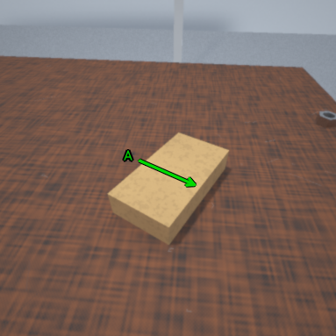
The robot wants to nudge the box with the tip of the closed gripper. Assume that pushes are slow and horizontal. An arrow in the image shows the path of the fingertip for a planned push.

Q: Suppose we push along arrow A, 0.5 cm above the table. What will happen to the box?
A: It slides, and turns clockwise by about 30° (seen from above).
